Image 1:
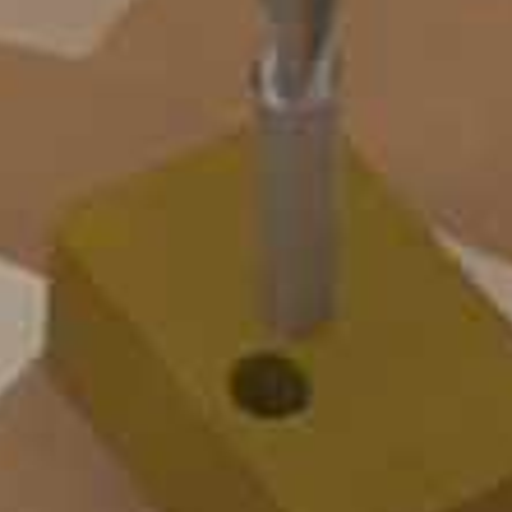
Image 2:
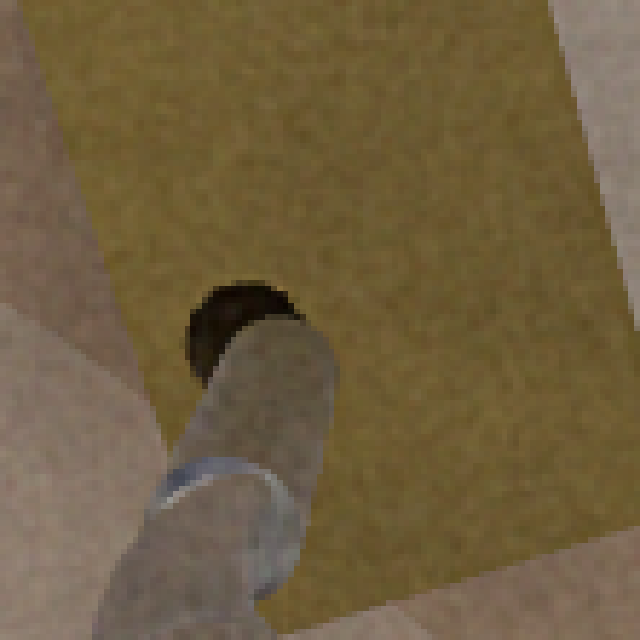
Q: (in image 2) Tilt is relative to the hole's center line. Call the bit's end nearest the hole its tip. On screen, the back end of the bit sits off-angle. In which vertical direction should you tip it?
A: Up
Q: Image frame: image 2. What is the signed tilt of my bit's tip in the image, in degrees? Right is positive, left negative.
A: 10°
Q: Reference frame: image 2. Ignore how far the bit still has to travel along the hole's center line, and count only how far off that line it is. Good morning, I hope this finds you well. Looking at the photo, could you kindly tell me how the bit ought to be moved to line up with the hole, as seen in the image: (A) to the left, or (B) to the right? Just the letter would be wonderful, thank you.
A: A
